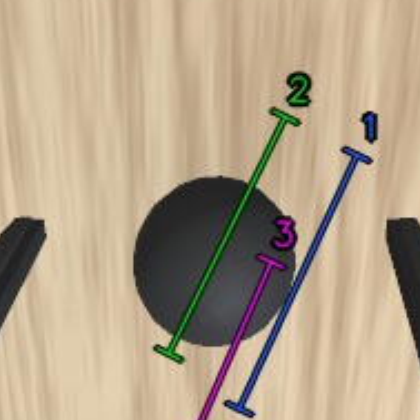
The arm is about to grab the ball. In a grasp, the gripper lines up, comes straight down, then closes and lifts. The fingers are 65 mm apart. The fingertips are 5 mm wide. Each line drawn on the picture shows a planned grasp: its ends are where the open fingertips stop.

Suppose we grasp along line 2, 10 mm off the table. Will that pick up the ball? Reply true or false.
true
